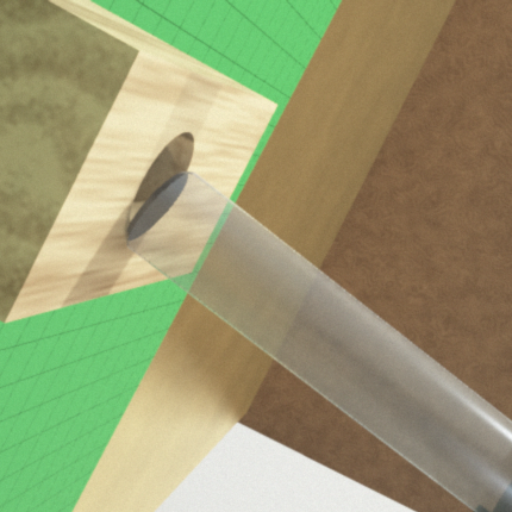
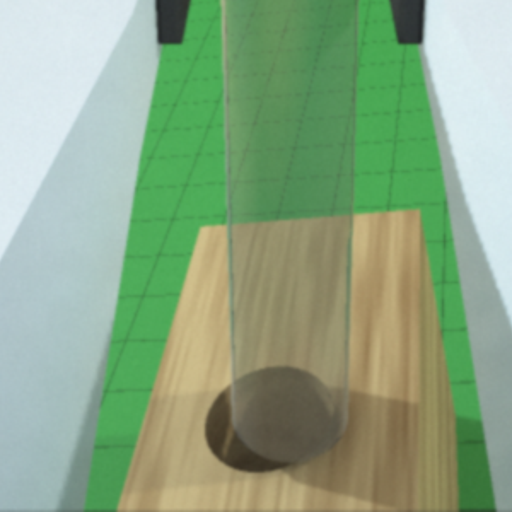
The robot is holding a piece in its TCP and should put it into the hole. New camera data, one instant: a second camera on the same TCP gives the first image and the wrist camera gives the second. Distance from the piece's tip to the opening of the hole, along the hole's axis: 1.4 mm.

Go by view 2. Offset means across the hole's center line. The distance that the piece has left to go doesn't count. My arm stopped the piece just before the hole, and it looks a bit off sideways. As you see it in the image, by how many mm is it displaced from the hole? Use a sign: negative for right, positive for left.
-3 mm
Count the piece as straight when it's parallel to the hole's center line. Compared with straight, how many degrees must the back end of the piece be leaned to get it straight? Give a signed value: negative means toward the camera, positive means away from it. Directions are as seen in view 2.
+3°
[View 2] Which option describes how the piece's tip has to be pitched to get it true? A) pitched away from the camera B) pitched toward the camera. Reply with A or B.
B
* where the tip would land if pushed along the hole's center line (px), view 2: (292, 426)
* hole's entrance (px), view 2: (268, 416)
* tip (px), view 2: (290, 418)
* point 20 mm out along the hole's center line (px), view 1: (278, 243)
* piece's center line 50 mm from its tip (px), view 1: (410, 402)
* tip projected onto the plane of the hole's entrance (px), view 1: (148, 201)
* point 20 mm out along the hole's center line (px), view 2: (239, 300)
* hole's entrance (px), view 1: (163, 182)
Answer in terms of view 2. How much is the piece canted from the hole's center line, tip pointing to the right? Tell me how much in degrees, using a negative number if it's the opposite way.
-10
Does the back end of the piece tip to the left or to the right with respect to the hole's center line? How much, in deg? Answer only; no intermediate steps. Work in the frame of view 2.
right, 10 deg
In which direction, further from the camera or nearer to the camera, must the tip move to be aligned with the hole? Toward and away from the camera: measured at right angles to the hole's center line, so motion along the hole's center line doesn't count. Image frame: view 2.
further
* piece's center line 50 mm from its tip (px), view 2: (290, 94)
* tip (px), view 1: (157, 206)
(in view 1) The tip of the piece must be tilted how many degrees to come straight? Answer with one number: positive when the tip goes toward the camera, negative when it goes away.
-2°
